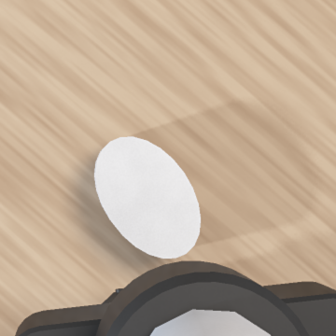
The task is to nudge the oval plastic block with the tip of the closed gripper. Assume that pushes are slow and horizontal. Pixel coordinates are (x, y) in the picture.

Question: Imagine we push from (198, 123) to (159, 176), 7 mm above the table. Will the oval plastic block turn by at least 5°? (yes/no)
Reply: no

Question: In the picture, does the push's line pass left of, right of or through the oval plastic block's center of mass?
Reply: Through it

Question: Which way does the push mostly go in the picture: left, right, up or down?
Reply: down
